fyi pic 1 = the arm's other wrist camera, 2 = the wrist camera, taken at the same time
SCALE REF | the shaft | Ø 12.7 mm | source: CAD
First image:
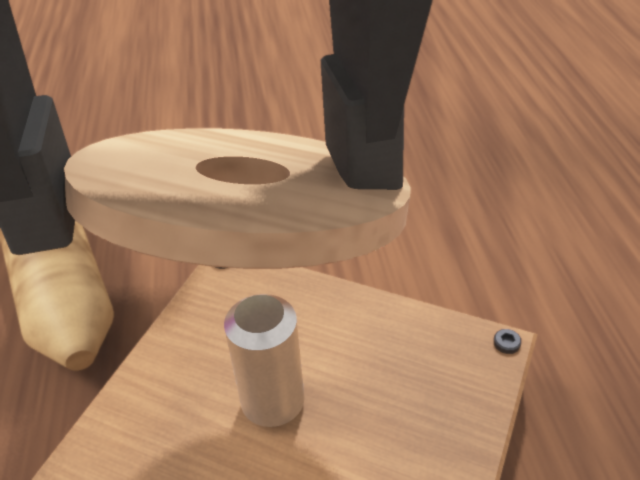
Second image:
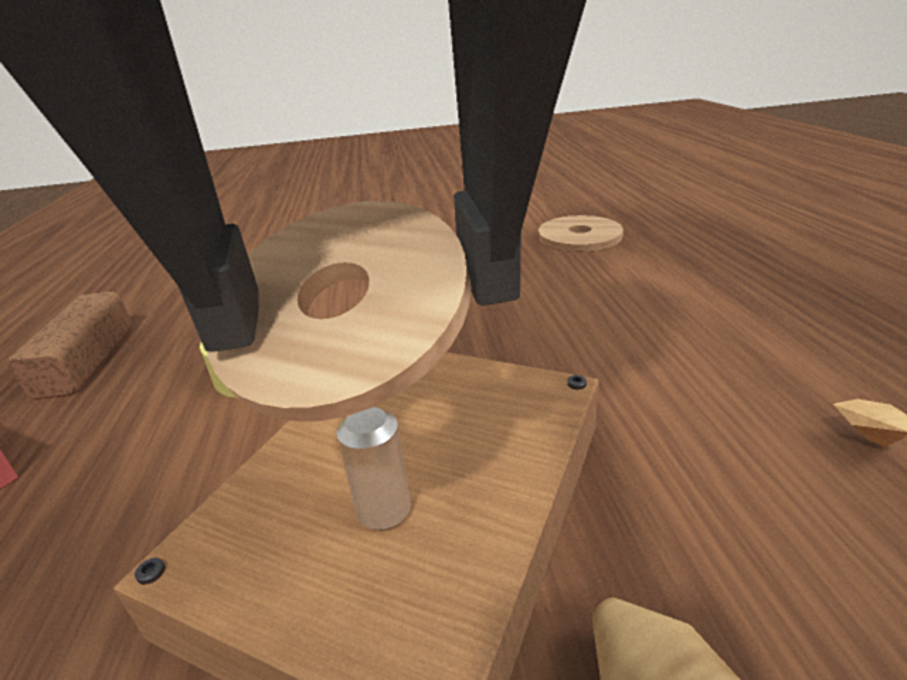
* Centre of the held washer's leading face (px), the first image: [241, 199]
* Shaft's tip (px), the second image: [365, 419]
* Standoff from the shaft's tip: 26.0 mm
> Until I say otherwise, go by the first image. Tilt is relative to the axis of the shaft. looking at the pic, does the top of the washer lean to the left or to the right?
right
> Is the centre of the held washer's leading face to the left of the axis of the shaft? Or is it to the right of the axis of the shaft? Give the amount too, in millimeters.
Right, 0.1 mm
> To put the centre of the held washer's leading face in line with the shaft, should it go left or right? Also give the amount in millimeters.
Left, 0.1 mm
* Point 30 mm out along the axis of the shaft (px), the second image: [338, 288]
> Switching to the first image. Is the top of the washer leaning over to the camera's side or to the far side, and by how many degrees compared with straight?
To the far side, 19 degrees.
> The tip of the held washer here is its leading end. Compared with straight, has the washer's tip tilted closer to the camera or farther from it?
Closer to the camera.
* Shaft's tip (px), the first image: [259, 313]
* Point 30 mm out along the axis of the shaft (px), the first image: [237, 174]
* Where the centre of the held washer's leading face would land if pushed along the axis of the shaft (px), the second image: [365, 417]
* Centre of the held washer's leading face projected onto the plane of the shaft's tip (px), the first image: [259, 316]
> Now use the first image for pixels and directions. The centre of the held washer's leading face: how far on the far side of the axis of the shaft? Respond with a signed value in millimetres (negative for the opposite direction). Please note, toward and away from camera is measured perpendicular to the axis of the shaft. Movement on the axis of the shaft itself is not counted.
-0.7
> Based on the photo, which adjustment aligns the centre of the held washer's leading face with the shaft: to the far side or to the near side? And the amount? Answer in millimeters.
Far side, 0.7 mm
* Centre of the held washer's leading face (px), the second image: [342, 306]
